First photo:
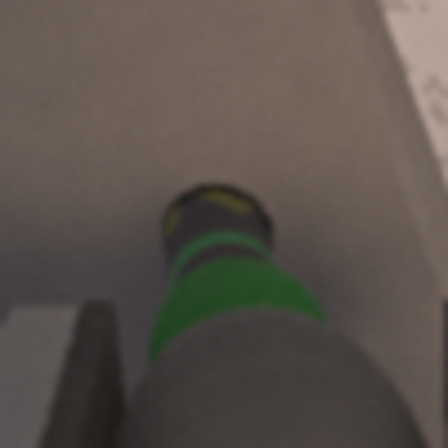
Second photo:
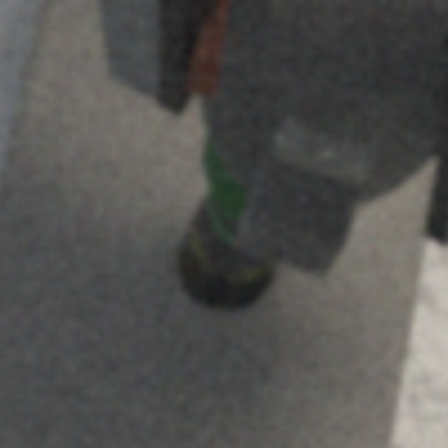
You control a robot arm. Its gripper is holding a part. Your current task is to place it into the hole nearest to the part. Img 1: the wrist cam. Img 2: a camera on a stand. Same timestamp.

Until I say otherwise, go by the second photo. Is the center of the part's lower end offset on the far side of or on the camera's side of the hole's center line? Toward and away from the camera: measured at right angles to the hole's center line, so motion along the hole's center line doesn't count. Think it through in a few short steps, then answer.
The second photo: leading end at (235, 238), hole at (226, 265)
The first photo: leading end at (214, 236), hole at (218, 234)
Let g be the gap along the axis, d the offset away from the second photo's camera, and s the offset to the right in the second photo
s ≈ 0.6 mm
In the second photo it looks 2.4 mm out along the axis: 0.44 g + 0.9 d = 2.4
In the first photo it looks 0.2 mm out along the axis: 0.47 g - 0.7 d - 0.54 s = 0.2
Solving: g = 2.9 mm, d = 1.2 mm
Final answer: far side
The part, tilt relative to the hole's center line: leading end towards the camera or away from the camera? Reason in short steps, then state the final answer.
Leading end at (235, 238)
30 mm back along its center line: (315, 102)
If it were straight, that would be at (249, 69)
The difference has a component of 23.4 px towards the camera
At about 11.11 px/mm, that's 23.4 / 11.11 = 2.1 mm
Its rear end leans asin(2.1 / 30) = 4° that way, so its leading end points away from the camera
Final answer: away
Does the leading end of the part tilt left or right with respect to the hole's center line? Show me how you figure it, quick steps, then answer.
Leading end at (235, 238)
30 mm back along its center line: (315, 102)
If it were straight, that would be at (249, 69)
The difference has a component of 68.5 px right
At about 12.73 px/mm, that's 68.5 / 12.73 = 5.4 mm
Its rear end leans asin(5.4 / 30) = 10° that way, so its leading end points left
Final answer: left
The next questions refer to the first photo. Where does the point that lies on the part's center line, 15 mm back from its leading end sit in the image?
(235, 328)
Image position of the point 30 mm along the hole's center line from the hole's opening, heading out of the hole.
(180, 439)
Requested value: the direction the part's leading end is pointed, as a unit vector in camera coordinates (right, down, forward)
[-0.20, -0.55, 0.81]
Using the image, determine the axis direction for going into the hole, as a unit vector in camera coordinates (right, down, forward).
[-0.01, -0.57, 0.82]
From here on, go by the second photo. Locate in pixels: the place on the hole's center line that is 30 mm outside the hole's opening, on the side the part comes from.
(239, 100)
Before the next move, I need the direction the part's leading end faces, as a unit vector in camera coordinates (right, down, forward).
[-0.12, 0.36, 0.93]
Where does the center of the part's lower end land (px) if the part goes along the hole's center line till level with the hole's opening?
(233, 252)
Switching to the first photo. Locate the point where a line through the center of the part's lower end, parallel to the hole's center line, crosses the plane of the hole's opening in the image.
(217, 219)
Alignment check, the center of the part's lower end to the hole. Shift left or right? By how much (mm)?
0.3 mm right
